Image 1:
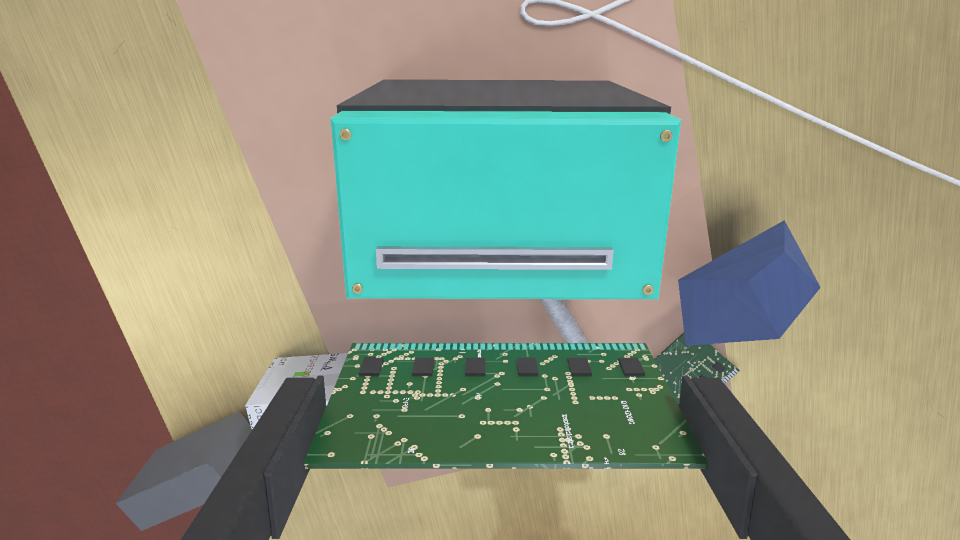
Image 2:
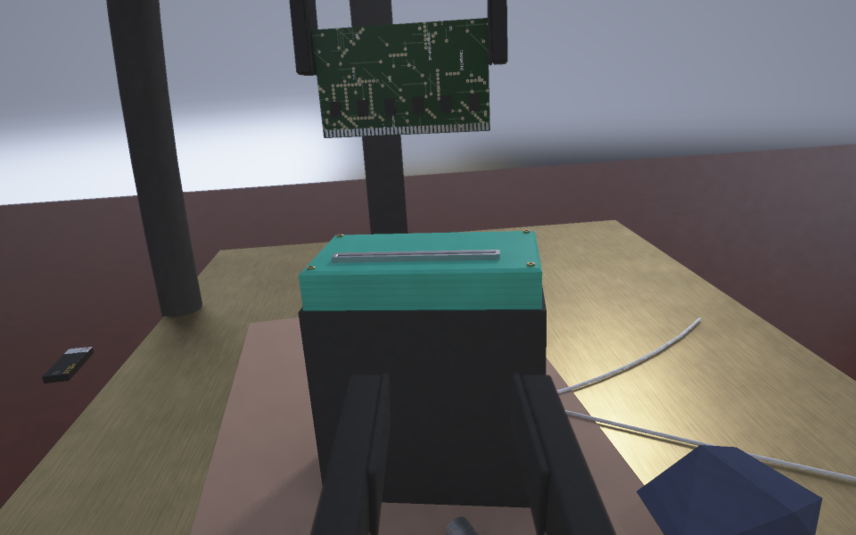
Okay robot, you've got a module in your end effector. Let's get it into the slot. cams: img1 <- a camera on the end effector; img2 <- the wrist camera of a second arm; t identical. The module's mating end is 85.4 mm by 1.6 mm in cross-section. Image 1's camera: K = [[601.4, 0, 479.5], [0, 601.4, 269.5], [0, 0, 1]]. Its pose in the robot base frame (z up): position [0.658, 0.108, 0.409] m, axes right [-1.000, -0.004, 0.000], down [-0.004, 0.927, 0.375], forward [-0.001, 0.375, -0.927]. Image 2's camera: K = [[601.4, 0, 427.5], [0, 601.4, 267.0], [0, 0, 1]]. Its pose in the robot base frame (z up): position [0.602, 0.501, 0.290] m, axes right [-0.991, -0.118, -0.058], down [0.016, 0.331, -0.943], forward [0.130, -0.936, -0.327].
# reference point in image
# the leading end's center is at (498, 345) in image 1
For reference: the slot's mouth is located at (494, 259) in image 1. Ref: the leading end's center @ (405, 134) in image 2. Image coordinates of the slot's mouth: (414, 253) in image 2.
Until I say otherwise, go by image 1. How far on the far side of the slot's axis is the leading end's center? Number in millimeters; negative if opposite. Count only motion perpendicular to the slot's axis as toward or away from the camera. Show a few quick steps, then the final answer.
Image 1: leading end at (498, 345), slot at (494, 259)
Image 2: leading end at (405, 134), slot at (414, 253)
Let g be the gap along the axis, d the offset away from image 1's camera, and s the offset to the right in image 1
s ≈ -0.3 mm
In image 1 it looks 25.0 mm out along the axis: 0.36 g + 0.93 d = 25.0
In image 2 it looks 60.6 mm out along the axis: 0.95 g - 0.3 d - 0.03 s = 60.6
Solving: g = 64.4 mm, d = 2.0 mm
=> +2.0
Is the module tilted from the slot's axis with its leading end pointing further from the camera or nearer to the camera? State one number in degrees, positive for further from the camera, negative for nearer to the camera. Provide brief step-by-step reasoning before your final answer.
Leading end at (498, 345)
50 mm back along its center line: (505, 459)
If it were straight, that would be at (505, 459)
The difference has a component of 0.0 px nearer to the camera
At about 3.76 px/mm, that's 0.0 / 3.76 = 0.0 mm
Its tail end leans asin(0.0 / 50) = 0° that way
=> 0
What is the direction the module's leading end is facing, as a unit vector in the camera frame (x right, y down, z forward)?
[0.00, -0.38, 0.93]
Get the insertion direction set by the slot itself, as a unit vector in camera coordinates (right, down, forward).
[0.00, -0.38, 0.93]
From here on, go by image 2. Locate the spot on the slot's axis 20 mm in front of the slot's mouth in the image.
(412, 217)
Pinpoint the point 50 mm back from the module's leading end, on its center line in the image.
(398, 28)
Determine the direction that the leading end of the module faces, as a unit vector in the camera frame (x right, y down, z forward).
[0.06, 0.94, 0.33]
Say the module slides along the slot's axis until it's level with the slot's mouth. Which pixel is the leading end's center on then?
(414, 254)
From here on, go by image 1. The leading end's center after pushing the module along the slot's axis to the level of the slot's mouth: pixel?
(494, 264)
